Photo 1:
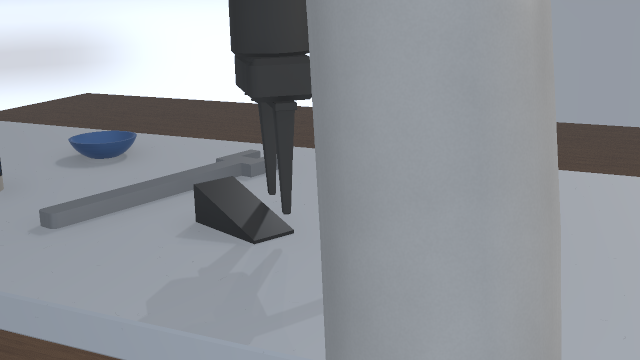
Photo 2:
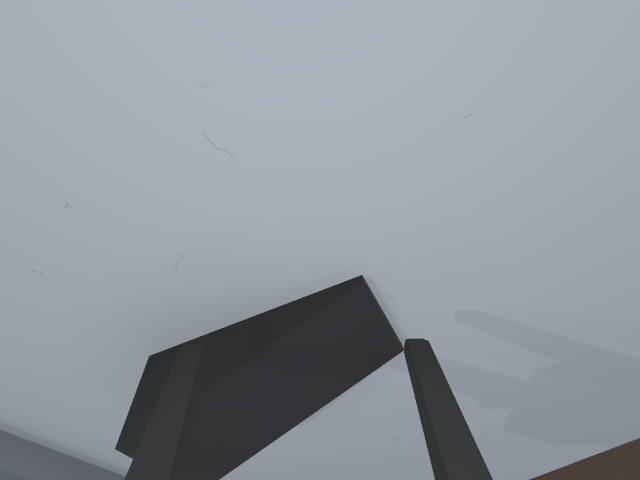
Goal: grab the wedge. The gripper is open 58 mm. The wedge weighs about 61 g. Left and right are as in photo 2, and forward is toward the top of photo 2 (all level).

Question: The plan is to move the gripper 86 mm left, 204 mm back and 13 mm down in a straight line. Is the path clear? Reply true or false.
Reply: false
